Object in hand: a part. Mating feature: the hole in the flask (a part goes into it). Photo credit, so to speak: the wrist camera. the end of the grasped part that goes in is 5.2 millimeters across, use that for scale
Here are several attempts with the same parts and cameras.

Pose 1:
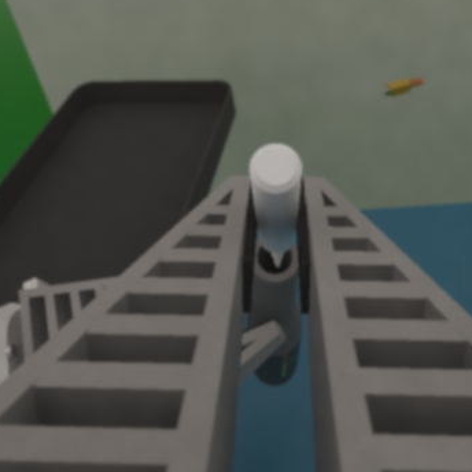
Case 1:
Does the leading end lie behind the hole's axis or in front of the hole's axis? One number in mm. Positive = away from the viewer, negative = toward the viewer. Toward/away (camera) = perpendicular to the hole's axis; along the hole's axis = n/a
-5
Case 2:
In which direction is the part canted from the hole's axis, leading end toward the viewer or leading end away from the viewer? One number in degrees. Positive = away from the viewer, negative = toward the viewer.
10.1
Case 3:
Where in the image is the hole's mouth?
(274, 256)

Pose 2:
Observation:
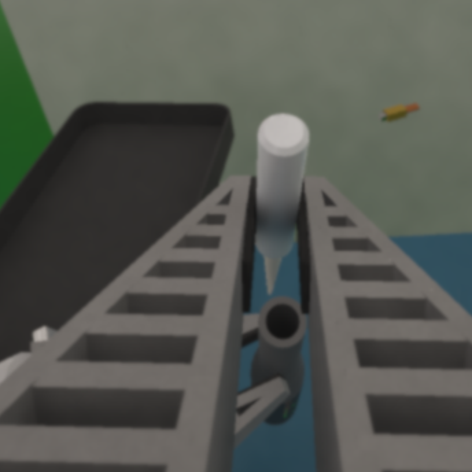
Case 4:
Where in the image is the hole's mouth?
(282, 321)

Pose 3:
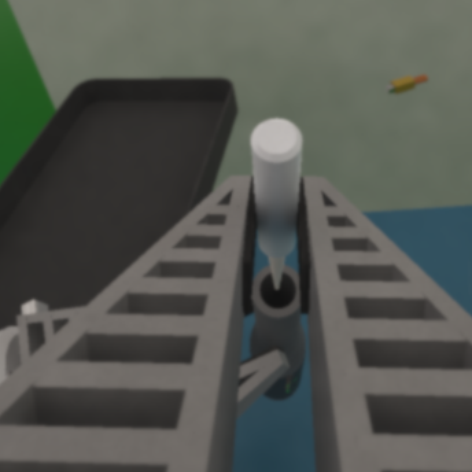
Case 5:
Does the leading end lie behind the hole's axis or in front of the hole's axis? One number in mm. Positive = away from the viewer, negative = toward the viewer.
-2
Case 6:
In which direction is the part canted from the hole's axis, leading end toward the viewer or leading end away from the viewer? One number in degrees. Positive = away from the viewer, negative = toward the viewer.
0.0
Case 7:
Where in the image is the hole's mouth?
(277, 289)

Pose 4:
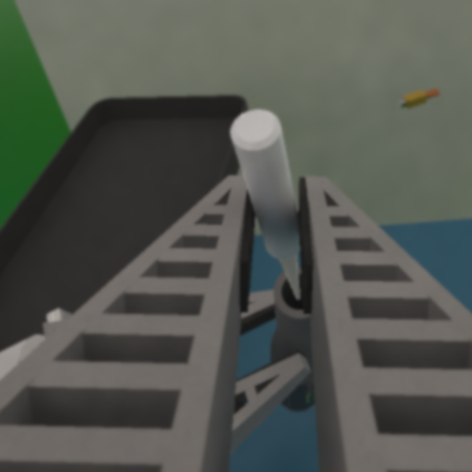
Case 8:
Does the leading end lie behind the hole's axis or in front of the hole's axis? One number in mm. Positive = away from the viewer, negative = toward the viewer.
-6
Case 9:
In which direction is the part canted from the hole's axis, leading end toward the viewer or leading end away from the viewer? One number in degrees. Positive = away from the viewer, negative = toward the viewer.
-1.2
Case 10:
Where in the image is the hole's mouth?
(299, 291)

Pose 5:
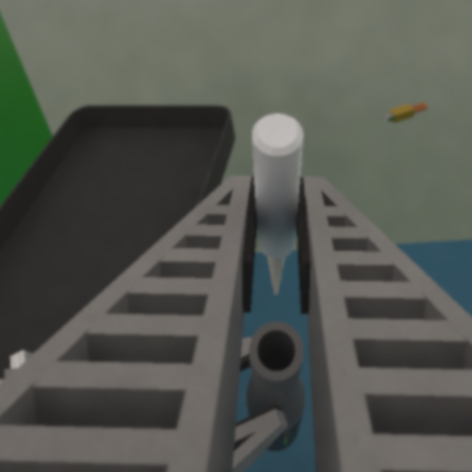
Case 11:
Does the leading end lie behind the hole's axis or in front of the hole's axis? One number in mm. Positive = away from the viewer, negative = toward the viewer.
12
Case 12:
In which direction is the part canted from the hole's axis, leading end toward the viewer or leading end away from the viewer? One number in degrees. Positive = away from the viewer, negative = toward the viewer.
0.0
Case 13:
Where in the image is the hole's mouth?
(276, 350)

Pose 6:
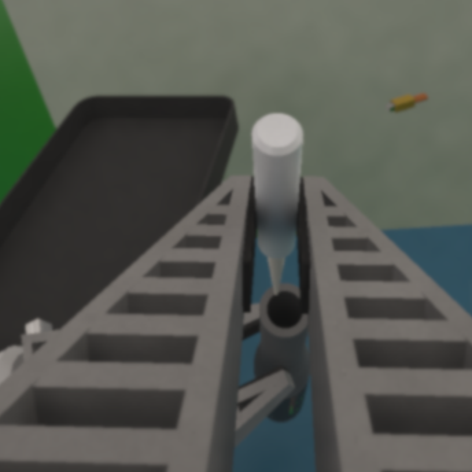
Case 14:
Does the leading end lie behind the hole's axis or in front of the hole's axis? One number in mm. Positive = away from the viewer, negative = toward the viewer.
1
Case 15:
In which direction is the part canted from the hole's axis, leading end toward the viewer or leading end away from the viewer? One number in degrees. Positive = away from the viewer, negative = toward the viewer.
-0.1
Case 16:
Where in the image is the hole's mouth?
(284, 309)

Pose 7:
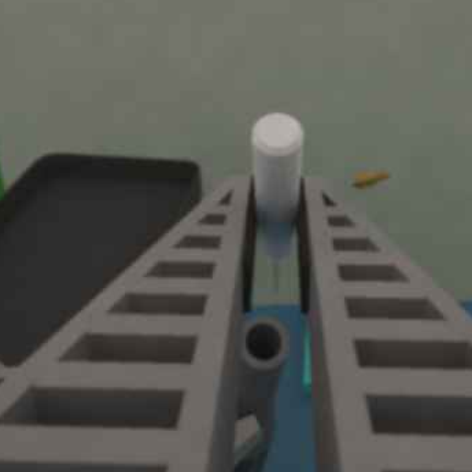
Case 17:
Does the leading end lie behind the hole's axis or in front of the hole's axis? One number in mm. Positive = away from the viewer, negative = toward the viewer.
5
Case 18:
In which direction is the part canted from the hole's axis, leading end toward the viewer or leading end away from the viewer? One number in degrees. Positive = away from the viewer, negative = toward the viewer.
10.4
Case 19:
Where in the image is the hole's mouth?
(263, 341)

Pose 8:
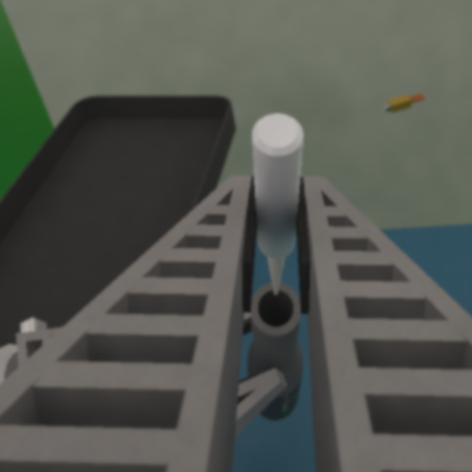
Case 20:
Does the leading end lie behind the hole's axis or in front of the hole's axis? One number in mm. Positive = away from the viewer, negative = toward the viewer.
0
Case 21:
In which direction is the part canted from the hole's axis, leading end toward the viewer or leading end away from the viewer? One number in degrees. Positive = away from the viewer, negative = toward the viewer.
0.0
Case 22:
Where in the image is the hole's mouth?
(275, 307)
